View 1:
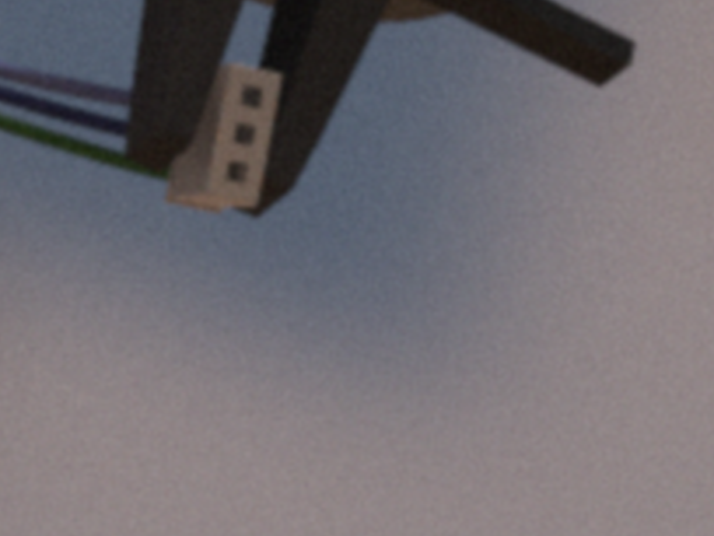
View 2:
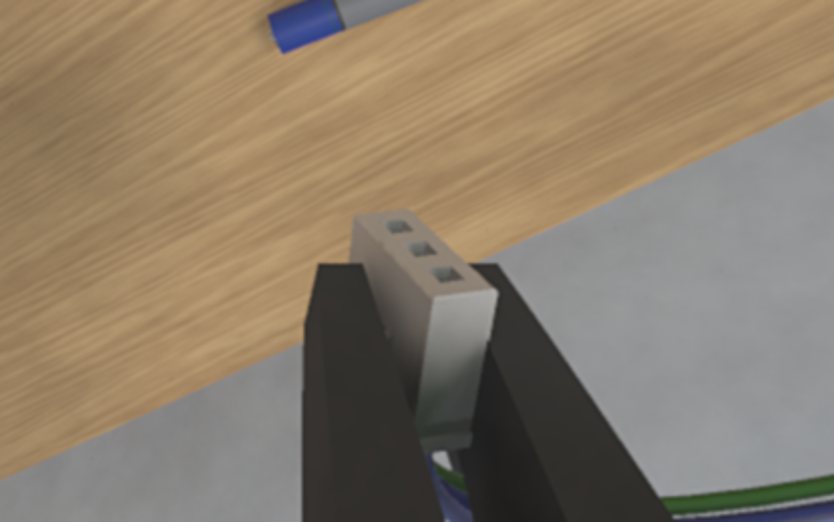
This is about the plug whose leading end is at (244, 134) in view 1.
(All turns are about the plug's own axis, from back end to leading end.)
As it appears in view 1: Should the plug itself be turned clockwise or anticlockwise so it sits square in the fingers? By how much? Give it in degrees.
12.3° clockwise
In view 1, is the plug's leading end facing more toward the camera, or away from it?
toward
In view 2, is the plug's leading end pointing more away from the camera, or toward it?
toward
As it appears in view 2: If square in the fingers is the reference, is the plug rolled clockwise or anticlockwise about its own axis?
anticlockwise
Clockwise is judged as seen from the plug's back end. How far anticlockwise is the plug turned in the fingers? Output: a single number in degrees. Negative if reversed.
-12.3
